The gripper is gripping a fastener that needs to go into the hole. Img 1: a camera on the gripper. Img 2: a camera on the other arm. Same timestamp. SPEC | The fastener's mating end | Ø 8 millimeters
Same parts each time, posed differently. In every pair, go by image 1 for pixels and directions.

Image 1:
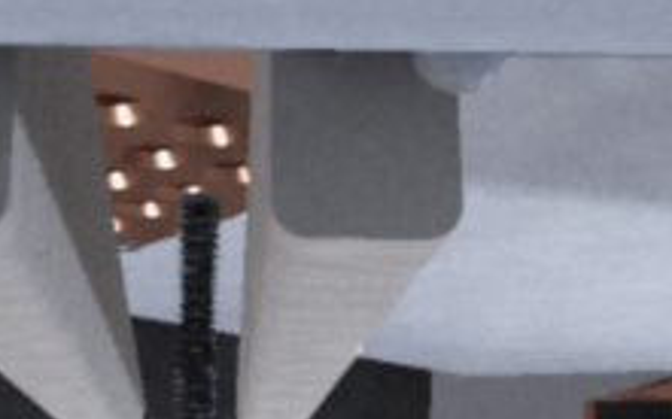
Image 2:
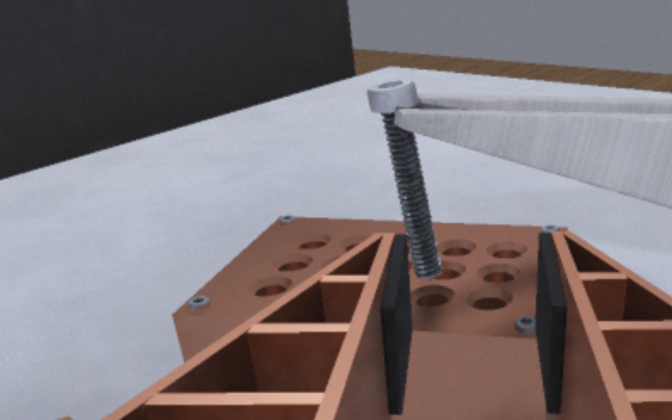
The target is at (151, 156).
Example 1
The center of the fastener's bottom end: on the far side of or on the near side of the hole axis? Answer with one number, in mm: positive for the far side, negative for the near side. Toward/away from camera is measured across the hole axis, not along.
+7.3
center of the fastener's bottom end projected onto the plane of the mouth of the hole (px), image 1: (200, 170)

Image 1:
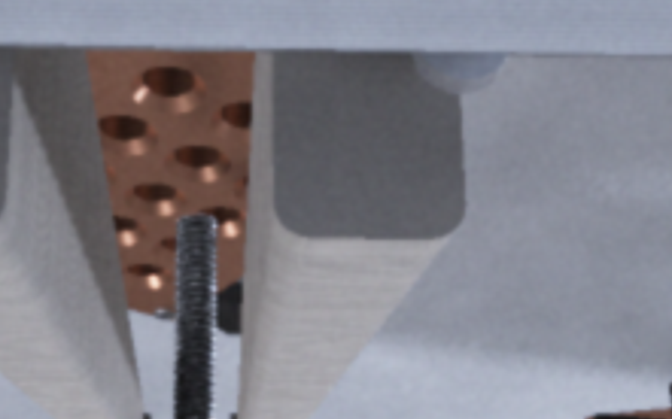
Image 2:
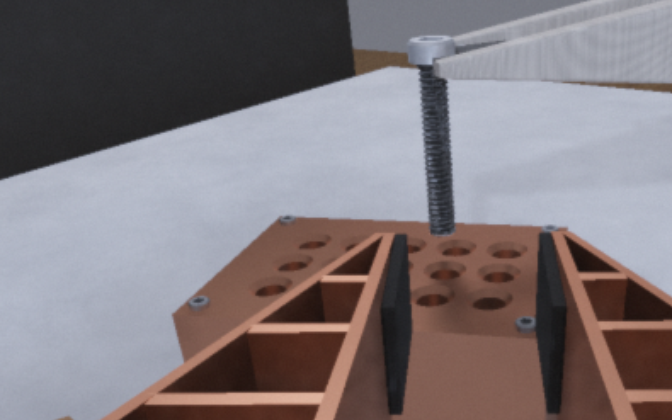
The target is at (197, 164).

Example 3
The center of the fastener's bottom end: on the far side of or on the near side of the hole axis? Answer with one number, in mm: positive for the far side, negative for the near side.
0.0
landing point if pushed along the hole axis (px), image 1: (197, 164)

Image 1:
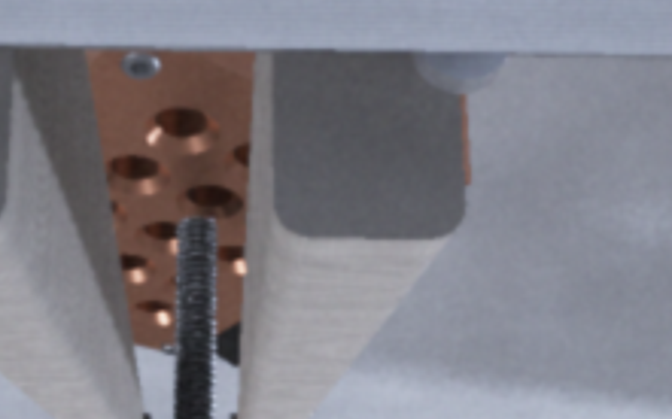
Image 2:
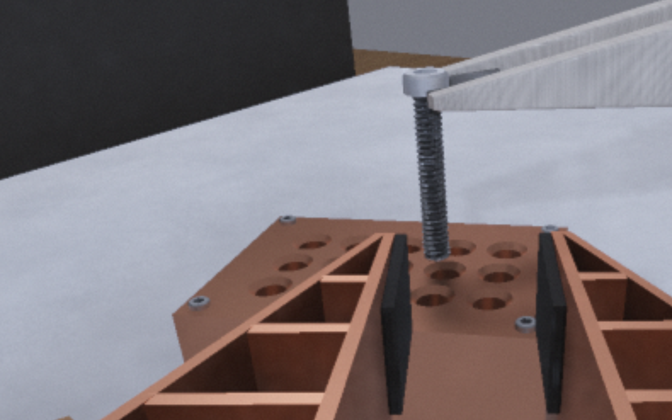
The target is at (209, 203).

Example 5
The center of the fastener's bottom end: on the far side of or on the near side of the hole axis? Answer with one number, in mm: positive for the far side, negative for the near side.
+1.4
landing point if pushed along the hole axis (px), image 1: (197, 207)

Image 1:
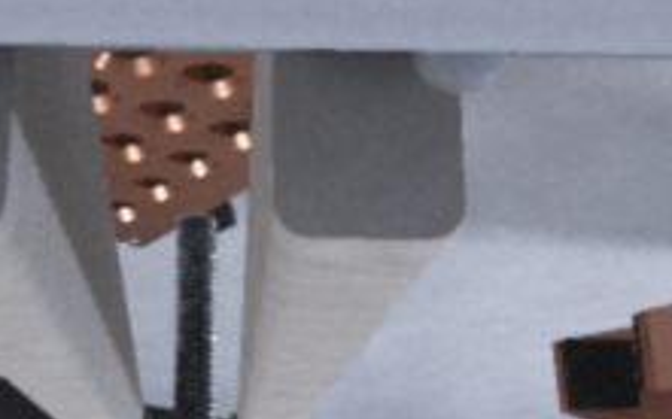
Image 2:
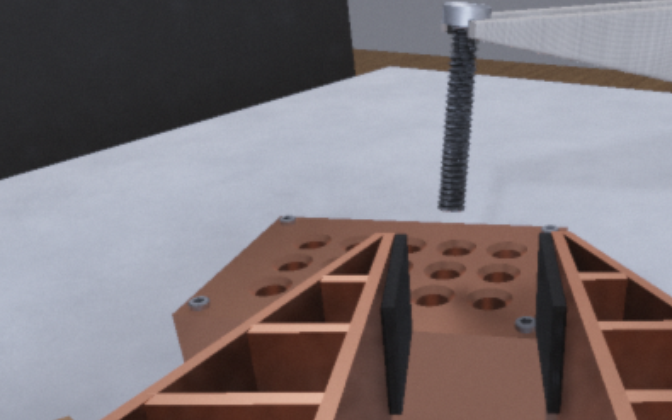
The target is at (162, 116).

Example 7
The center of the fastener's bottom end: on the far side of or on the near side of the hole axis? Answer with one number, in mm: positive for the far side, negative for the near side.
-1.0
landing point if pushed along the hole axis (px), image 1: (192, 114)

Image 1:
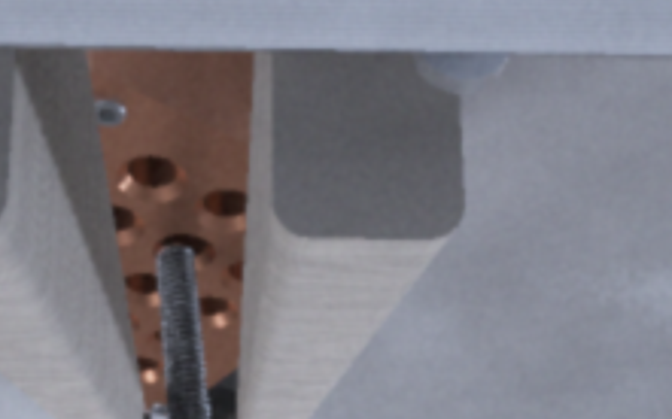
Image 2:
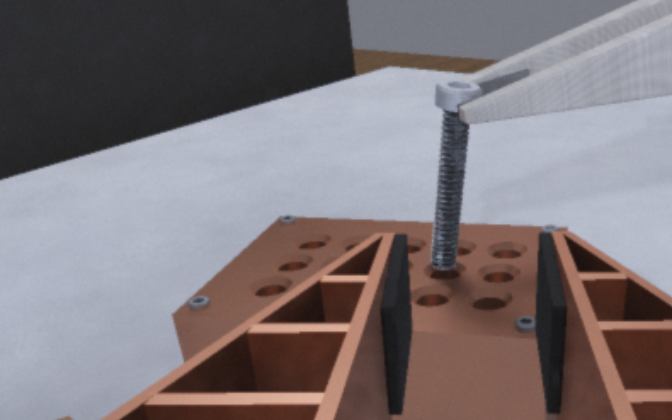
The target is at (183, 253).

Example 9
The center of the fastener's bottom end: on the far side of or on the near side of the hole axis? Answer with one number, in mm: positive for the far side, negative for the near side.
0.0
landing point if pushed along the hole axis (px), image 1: (175, 252)
